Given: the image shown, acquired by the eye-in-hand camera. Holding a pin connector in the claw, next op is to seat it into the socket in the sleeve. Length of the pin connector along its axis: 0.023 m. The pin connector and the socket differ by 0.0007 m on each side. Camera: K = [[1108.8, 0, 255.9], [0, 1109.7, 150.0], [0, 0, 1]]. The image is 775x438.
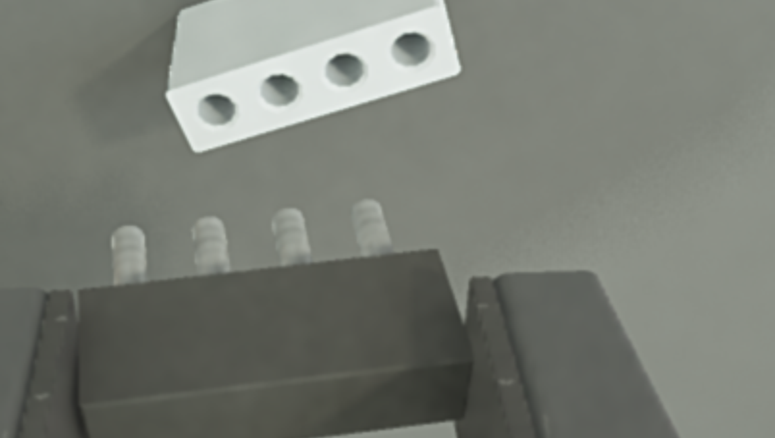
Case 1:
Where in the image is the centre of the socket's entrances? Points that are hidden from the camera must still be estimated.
(311, 82)

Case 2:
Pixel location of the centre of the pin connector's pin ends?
(247, 223)

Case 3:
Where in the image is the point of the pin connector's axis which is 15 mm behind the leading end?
(268, 341)

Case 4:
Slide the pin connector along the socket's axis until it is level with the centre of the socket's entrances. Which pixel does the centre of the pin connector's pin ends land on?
(252, 96)

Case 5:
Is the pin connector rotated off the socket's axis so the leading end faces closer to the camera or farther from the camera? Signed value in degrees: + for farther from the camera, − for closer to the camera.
-6

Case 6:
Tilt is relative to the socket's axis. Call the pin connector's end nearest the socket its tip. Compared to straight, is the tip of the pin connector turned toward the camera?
Yes

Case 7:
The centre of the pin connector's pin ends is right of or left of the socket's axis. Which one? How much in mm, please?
6.9 mm left

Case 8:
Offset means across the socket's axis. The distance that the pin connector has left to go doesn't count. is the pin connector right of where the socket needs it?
no

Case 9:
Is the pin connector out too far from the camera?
Yes

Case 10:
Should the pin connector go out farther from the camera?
No

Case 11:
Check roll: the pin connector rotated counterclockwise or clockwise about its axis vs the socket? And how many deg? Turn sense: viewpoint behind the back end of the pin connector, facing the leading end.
19° clockwise

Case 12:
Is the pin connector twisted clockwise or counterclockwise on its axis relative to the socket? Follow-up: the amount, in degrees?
19° clockwise

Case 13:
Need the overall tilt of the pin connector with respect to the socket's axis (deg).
11
